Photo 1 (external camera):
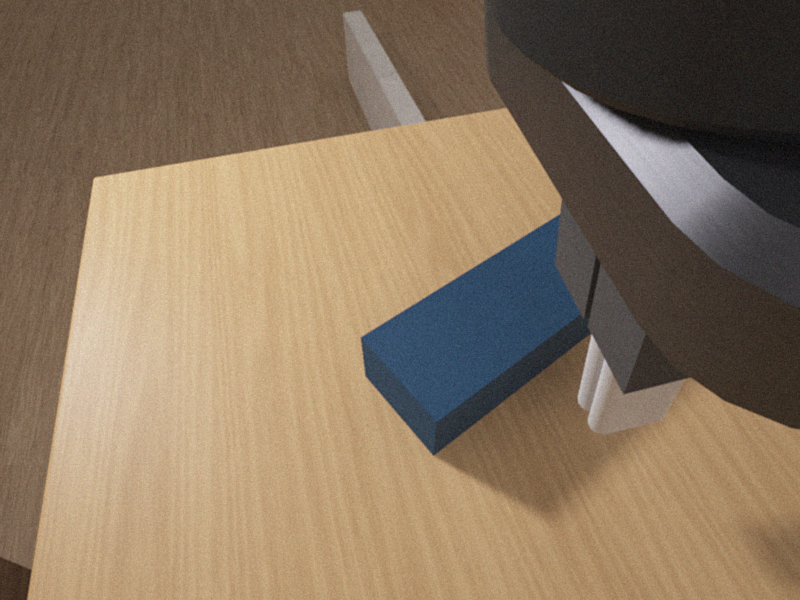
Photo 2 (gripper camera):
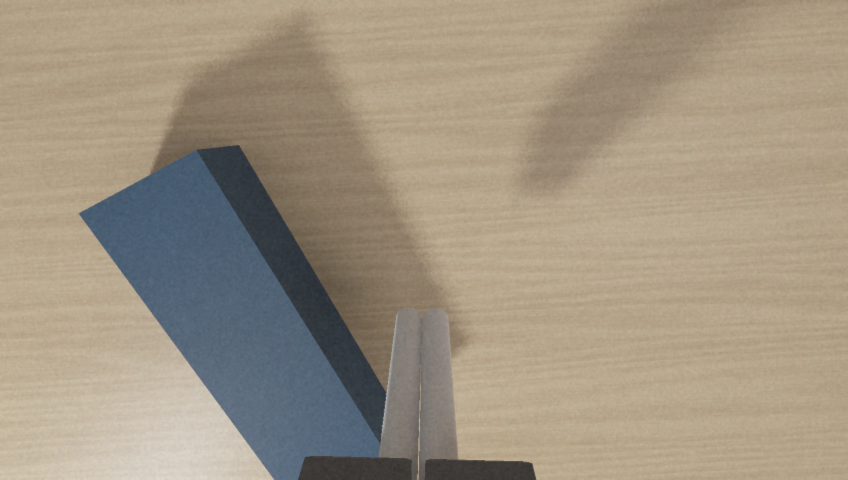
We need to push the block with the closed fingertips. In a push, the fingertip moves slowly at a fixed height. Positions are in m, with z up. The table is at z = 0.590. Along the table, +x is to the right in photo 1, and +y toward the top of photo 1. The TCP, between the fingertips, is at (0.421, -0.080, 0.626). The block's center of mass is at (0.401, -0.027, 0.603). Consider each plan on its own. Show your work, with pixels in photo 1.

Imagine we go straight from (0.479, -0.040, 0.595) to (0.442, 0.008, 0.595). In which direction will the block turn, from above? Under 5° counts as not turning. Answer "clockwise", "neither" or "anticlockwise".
Center of mass: (514, 314)
Path: (715, 350) to (590, 262)
Looking along the push, its line passes 0.054 m right of the center of mass.
Pushing on the right turns it counterclockwise.
Answer: anticlockwise

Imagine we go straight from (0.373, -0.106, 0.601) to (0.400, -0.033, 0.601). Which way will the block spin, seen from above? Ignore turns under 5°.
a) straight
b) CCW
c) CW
Center of mass: (514, 314)
Path: (458, 521) to (513, 328)
Looking along the push, its line passes 0.001 m right of the center of mass.
The fingertip meets that side 58° from head-on, so it slides along it, and the force ends up left of the center of mass.
That turns it clockwise.
Answer: c

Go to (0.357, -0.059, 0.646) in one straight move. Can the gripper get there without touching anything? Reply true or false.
Path of the gripper's tip: (620, 405) to (405, 310)
Height above the table: 0.036 m to 0.056 m
Nothing is in the way.
Answer: true

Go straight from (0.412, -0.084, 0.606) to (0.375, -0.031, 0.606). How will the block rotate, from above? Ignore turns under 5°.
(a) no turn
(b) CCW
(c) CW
Center of mass: (514, 314)
Path: (573, 446) to (450, 317)
Looking along the push, its line passes 0.023 m left of the center of mass.
Pushing on the left turns it clockwise.
Answer: c

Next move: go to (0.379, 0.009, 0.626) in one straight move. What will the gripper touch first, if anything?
Path of the gripper's tip: (620, 405) to (456, 211)
Height above the table: 0.036 m to 0.036 m
Nothing is in the way.
Answer: Nothing
